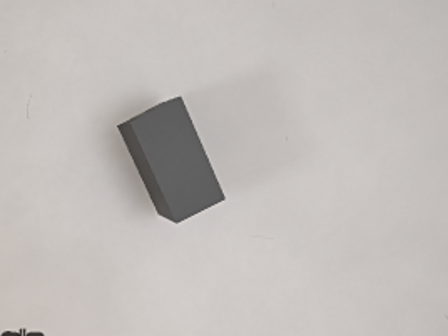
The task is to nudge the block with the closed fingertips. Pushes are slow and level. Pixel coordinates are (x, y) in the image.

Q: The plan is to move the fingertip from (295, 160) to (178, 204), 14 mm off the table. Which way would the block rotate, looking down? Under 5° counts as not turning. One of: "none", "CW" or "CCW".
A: CW
